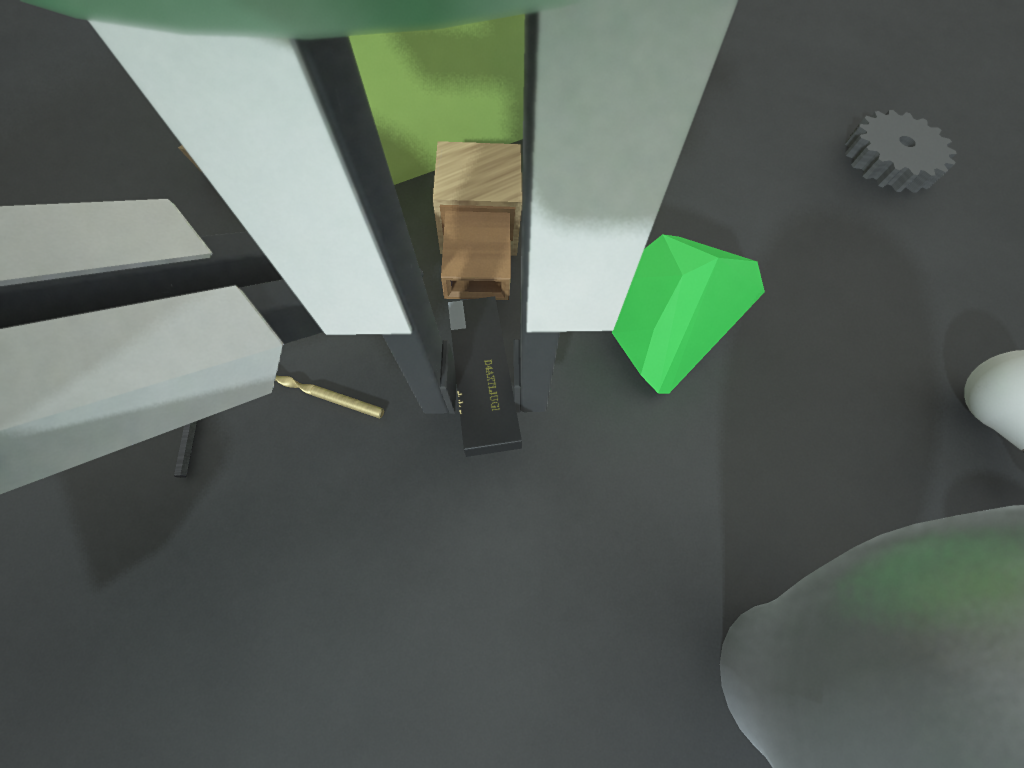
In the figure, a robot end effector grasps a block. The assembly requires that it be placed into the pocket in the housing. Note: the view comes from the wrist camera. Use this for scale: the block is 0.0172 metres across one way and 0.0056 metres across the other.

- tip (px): [472, 304]
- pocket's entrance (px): [476, 289]
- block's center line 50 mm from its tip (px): [489, 423]
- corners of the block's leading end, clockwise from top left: [447, 301], [495, 295], [495, 306], [450, 312]
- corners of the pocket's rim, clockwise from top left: [450, 282], [501, 283], [501, 295], [451, 294]
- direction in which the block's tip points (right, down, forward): [-0.15, -0.83, 0.53]
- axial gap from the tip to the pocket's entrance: 7.6 mm
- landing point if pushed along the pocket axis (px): [472, 287]
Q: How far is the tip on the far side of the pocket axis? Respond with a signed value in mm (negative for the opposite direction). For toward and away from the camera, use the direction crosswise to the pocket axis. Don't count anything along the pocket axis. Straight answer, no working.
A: -1.4
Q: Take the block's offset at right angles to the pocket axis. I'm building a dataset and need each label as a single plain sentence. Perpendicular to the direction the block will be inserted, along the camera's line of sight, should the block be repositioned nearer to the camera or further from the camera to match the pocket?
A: It should be repositioned further from the camera.
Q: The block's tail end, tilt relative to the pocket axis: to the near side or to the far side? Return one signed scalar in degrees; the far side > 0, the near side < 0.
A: -9
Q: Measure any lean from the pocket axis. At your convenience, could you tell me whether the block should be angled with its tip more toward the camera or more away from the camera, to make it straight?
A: Toward
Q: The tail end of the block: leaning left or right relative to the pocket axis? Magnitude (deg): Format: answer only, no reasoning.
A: right, 7°
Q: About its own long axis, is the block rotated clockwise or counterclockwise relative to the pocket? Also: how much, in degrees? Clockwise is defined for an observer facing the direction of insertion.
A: counterclockwise, 4°
